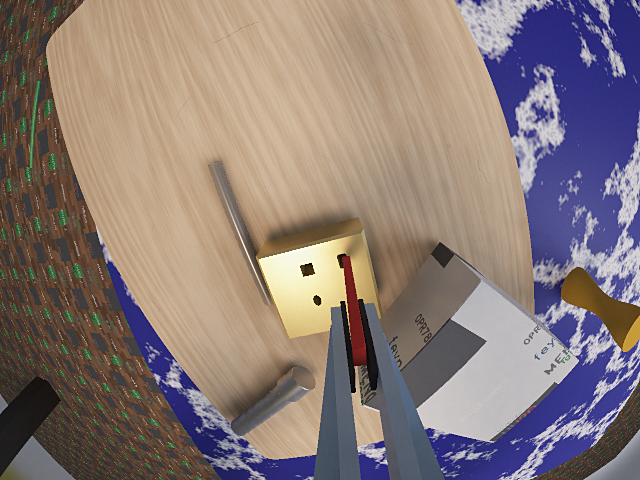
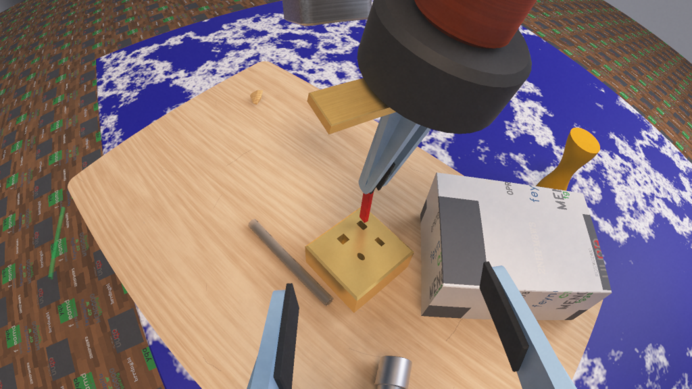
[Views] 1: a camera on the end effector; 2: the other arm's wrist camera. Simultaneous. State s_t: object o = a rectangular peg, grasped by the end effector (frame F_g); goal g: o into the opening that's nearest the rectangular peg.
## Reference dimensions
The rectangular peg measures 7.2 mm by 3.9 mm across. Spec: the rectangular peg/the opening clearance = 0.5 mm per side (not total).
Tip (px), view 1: [346, 262]
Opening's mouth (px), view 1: [342, 261]
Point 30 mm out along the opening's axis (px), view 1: [345, 286]
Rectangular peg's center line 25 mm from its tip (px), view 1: [349, 284]
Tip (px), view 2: [363, 218]
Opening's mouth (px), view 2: [362, 225]
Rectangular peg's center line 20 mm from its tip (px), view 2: [366, 203]
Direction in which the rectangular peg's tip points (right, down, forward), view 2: [-0.06, 0.61, 0.79]
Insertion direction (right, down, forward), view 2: [-0.06, 0.61, 0.79]
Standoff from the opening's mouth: 6 mm
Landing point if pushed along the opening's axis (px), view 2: [362, 223]
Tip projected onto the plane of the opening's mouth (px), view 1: [346, 258]

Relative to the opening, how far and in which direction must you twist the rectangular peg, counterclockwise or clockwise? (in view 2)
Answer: Twist it 8.7° counterclockwise.

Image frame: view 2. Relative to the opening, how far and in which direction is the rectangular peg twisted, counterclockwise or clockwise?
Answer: It's twisted 8.7° clockwise.

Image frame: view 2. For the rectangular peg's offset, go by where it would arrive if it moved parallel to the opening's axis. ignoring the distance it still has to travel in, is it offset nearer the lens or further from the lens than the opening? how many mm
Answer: further from the lens, 2 mm

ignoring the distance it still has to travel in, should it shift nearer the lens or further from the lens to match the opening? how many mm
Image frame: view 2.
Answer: nearer the lens, 2 mm

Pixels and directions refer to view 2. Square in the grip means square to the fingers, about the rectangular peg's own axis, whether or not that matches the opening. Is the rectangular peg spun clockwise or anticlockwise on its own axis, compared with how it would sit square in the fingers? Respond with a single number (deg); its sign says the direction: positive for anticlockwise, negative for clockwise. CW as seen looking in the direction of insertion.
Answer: 1.0
